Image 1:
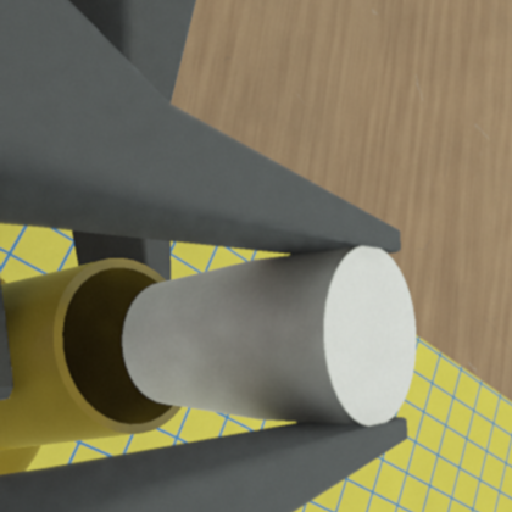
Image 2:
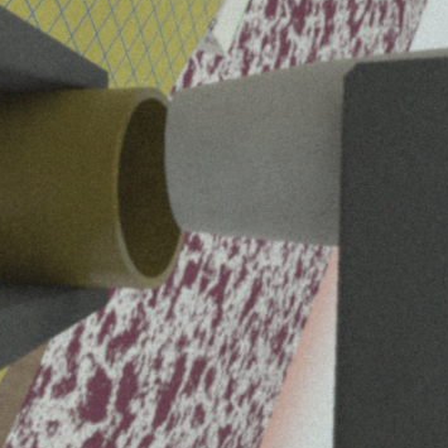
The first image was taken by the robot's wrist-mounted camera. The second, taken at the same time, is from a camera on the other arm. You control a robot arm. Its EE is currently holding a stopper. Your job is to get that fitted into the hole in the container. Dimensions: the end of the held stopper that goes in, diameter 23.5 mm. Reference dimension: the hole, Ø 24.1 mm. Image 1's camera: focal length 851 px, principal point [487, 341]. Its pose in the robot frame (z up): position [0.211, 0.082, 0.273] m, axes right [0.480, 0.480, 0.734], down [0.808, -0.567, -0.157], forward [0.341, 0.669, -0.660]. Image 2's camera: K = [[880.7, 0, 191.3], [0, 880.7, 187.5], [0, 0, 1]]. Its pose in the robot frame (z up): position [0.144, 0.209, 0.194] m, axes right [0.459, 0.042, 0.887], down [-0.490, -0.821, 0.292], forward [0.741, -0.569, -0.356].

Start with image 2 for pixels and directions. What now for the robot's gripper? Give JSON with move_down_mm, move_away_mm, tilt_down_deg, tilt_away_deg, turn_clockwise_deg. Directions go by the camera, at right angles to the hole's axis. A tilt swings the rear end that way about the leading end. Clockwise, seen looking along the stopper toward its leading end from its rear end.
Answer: {"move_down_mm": 3.6, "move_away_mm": -0.3, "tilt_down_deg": 2, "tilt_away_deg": -6, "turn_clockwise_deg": 0}
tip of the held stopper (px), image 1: [169, 342]
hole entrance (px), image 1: [131, 345]
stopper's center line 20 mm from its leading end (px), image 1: [277, 339]
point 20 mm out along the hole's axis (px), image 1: [233, 327]
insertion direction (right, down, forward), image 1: [-0.90, 0.13, 0.41]
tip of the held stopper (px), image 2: [183, 160]
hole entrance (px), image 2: [154, 188]
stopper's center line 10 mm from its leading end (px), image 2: [258, 157]
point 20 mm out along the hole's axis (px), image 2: [302, 188]
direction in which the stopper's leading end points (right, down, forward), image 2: [-0.97, 0.04, 0.23]
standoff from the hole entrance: 4 mm
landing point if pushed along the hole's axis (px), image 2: [155, 160]
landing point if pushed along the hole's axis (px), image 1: [150, 346]
